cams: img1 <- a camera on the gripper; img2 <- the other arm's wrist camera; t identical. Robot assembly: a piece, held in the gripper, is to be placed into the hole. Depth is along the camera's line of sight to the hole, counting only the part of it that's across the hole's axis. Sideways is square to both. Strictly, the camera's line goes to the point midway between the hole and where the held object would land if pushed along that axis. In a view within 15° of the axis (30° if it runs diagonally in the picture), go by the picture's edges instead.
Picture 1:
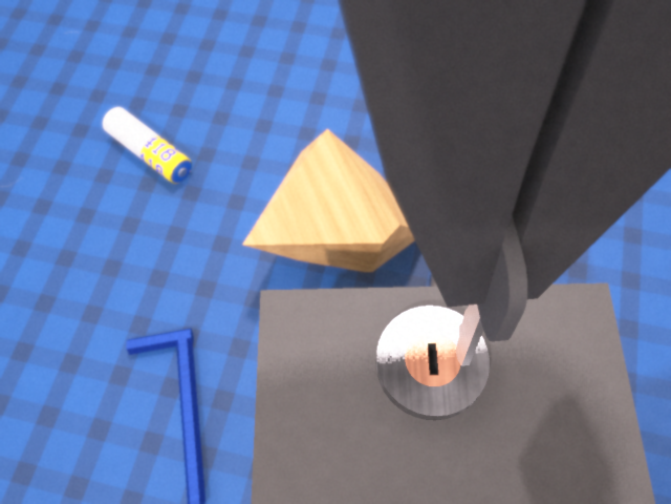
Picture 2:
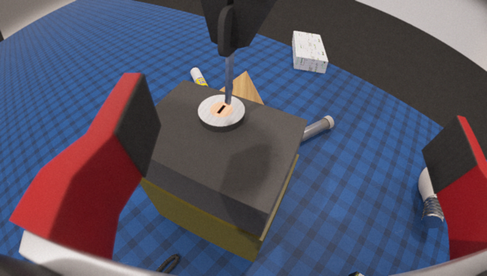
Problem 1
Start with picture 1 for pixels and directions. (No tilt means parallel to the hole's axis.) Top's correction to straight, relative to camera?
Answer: 4° toward the camera.
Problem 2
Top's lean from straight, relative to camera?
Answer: 4° away from the camera.
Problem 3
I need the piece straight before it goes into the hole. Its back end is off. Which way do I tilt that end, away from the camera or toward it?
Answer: Toward the camera.
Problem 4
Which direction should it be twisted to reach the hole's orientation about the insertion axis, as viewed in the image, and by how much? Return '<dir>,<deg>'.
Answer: clockwise,5
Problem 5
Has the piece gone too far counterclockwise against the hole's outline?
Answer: Yes
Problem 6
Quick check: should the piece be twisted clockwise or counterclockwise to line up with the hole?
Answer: clockwise
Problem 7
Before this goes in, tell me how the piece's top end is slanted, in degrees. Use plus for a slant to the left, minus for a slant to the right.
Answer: +3°
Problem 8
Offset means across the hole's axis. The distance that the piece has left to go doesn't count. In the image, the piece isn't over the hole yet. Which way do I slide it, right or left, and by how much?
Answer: Left, 5.4 mm
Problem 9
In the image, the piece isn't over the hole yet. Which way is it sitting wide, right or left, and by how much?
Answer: Right, 5.4 mm
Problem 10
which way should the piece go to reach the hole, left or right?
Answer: left
